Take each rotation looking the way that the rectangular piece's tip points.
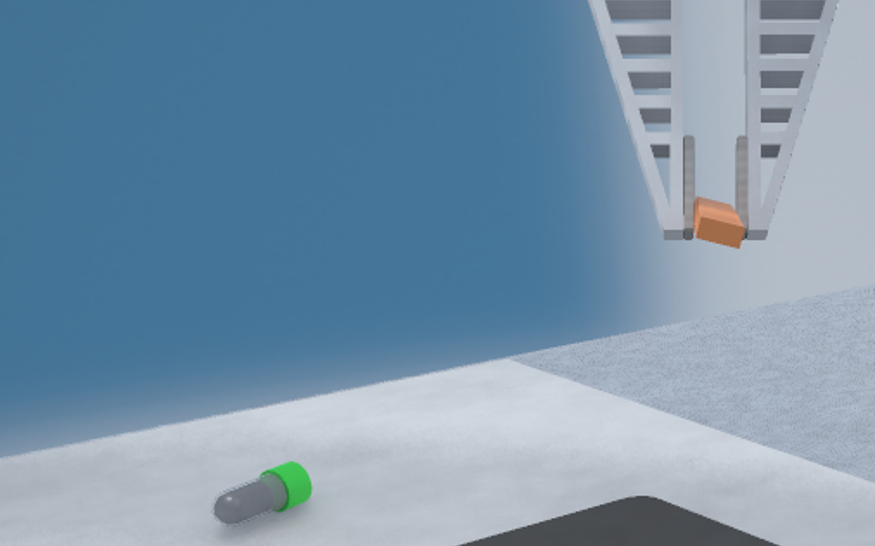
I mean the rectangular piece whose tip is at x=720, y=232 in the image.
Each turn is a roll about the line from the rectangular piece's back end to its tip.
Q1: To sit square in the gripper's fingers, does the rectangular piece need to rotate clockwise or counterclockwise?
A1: clockwise
